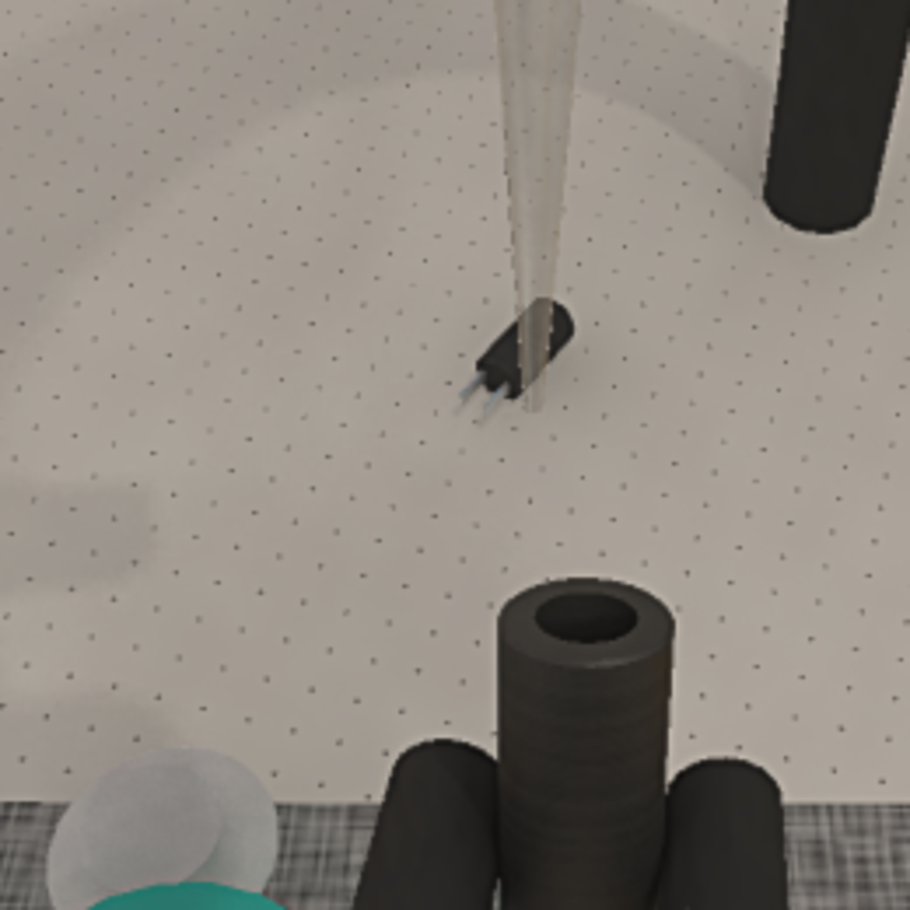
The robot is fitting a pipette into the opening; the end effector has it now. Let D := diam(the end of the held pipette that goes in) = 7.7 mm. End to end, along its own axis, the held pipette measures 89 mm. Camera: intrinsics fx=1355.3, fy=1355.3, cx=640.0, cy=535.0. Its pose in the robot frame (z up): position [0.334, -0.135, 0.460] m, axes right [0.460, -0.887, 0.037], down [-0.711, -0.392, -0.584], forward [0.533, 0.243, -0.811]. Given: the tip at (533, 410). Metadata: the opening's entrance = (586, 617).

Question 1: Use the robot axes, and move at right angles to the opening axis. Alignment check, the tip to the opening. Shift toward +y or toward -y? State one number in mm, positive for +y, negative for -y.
-3.6
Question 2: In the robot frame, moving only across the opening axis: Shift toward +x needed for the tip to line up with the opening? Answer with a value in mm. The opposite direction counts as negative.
3.5
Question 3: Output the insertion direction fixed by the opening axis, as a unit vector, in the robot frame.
[-0.42, -0.21, -0.88]
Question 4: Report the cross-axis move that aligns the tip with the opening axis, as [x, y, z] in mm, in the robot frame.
[3.5, -3.6, -0.8]
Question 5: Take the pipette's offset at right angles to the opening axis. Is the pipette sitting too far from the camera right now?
No
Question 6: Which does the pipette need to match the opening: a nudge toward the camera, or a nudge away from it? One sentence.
It needs a nudge away from the camera.
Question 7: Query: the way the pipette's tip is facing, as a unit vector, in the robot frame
[-0.47, -0.23, -0.85]
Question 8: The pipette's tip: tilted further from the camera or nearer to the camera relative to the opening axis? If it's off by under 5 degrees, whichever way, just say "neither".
neither
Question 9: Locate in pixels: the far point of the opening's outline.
(585, 592)
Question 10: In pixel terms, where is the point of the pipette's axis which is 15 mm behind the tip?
(535, 225)
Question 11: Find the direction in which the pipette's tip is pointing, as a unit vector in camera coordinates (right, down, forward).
[-0.04, 0.92, 0.38]
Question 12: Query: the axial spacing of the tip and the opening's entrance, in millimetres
20.2 mm
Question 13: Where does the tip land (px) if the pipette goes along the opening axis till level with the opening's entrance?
(532, 624)
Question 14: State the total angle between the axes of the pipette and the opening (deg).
3 degrees
